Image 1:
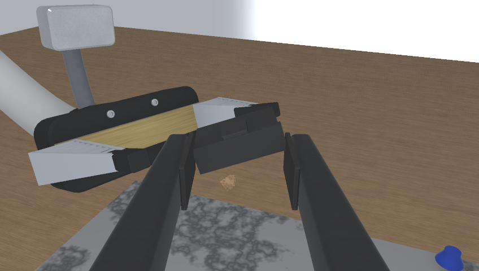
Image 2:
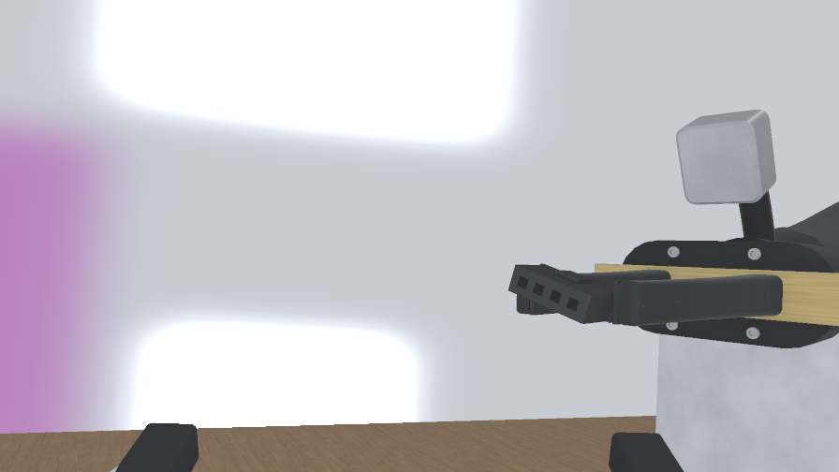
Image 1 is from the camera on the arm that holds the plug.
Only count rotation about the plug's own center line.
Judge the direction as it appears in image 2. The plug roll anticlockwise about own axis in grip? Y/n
no

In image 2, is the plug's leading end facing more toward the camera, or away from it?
toward
